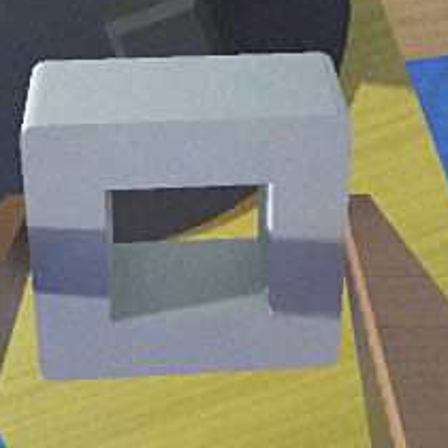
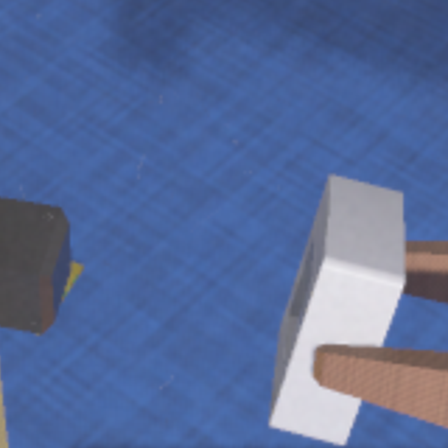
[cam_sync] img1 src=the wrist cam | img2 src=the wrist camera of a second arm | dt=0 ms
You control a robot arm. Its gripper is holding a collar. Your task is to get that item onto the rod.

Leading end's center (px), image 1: (185, 180)
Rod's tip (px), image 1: (170, 57)
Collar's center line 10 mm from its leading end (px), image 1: (188, 229)
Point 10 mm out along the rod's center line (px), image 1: (167, 80)
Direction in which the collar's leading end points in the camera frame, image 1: [-0.08, -0.40, 0.92]
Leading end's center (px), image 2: (299, 297)
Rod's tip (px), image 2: (62, 272)
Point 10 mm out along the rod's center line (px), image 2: (112, 281)
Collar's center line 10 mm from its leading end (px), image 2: (350, 311)
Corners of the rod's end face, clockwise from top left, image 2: (69, 223), (71, 269), (54, 322), (51, 276)
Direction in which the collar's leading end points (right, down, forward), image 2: [-0.97, -0.25, 0.02]
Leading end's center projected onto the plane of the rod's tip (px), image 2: (67, 258)
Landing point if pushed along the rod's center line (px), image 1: (191, 49)

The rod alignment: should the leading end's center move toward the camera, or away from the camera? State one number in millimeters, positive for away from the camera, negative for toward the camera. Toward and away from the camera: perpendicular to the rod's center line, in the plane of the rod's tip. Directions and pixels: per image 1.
1.7

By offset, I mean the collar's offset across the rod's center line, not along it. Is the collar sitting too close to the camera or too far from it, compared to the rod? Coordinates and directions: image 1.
Too close

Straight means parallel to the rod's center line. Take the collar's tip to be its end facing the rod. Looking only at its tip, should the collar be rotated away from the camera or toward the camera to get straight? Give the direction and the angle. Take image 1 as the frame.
Away from the camera, 7°

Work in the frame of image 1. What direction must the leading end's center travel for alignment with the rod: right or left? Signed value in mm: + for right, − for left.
-3.6

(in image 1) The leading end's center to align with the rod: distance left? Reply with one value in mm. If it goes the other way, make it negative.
3.6

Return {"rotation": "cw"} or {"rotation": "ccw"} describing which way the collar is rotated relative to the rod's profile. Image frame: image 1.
{"rotation": "cw"}

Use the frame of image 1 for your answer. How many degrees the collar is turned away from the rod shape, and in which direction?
21° clockwise

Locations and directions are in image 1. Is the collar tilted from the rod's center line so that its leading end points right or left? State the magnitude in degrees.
4° left
